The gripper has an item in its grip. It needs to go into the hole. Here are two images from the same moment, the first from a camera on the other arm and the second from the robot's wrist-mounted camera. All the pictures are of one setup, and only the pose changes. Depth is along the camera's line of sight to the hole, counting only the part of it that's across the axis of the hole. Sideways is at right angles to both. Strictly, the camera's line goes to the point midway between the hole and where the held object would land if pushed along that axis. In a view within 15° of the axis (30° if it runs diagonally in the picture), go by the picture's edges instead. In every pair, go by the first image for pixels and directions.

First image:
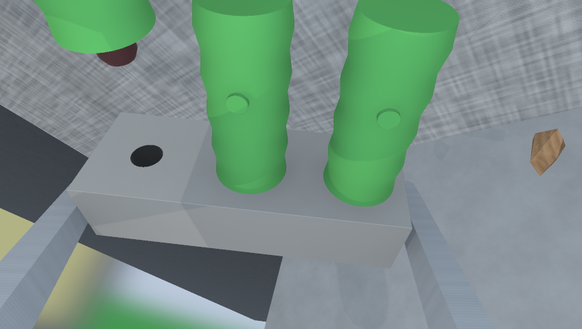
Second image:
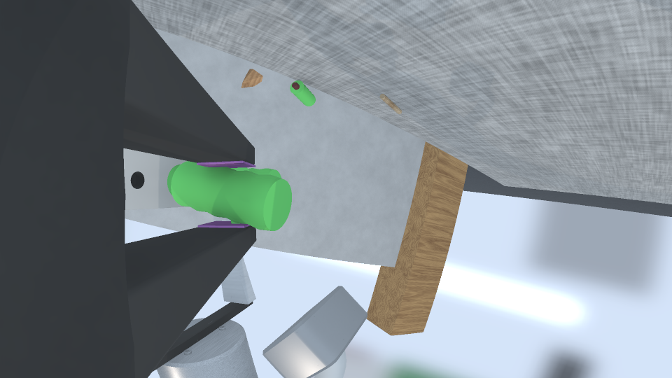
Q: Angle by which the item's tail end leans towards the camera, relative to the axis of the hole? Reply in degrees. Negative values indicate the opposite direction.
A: 6
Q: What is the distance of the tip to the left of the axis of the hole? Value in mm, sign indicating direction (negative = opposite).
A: -2
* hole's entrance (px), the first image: x=146, y=155
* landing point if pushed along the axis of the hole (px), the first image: x=154, y=154
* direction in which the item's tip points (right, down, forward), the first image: [-0.02, 0.59, 0.81]

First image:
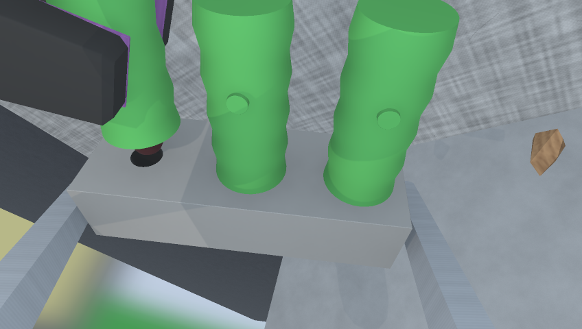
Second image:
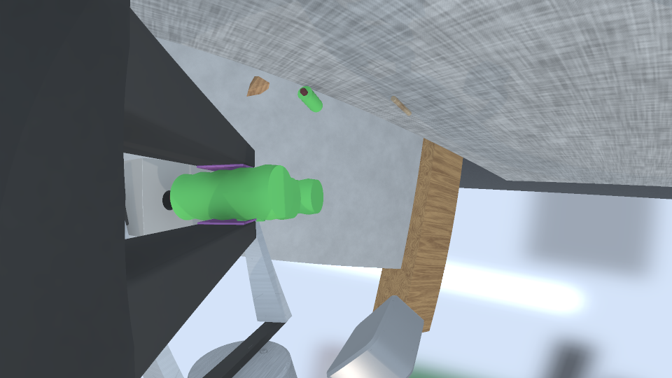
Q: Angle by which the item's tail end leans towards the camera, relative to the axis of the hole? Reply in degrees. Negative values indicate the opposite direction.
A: -2
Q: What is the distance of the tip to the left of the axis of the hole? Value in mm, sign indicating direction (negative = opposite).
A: -1
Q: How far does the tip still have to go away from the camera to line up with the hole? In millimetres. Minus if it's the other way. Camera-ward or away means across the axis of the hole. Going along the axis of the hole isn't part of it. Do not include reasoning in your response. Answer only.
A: 0
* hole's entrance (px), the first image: x=146, y=155
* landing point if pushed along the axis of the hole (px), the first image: x=151, y=153
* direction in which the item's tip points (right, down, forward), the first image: [-0.05, 0.70, 0.71]
